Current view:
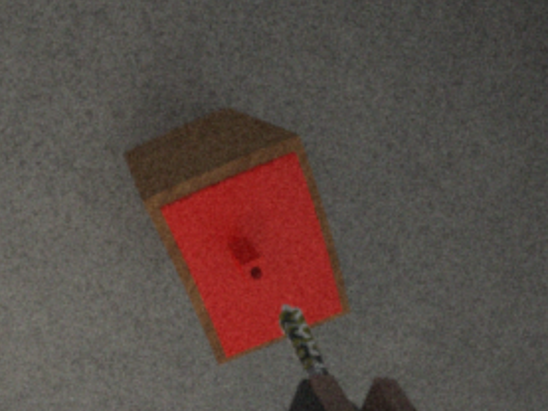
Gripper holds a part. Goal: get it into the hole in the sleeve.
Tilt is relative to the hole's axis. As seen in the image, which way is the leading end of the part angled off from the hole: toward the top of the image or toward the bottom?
top
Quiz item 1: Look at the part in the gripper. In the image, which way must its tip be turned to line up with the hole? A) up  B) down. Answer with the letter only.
B
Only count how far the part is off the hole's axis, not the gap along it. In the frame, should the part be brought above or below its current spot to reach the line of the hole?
Below
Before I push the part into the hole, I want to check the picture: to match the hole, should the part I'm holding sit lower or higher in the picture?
lower
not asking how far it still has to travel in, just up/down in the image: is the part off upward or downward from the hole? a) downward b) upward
b
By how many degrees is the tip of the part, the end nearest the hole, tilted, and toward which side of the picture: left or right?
4° to the left
